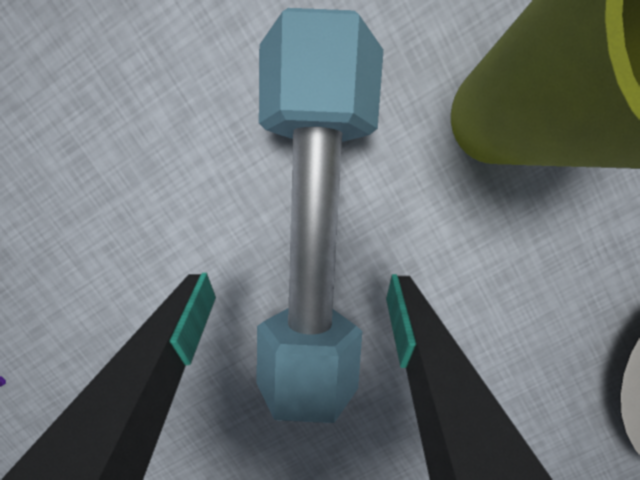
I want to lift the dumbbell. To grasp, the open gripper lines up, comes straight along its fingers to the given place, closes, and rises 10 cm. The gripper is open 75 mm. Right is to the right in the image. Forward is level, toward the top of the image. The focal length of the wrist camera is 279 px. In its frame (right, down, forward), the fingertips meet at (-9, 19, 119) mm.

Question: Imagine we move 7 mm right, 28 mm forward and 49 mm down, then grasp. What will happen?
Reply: It's held firmly, and lifts cleanly.

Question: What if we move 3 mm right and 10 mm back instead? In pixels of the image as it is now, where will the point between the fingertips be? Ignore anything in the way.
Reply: (308, 308)

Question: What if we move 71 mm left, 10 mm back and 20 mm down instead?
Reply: (162, 290)
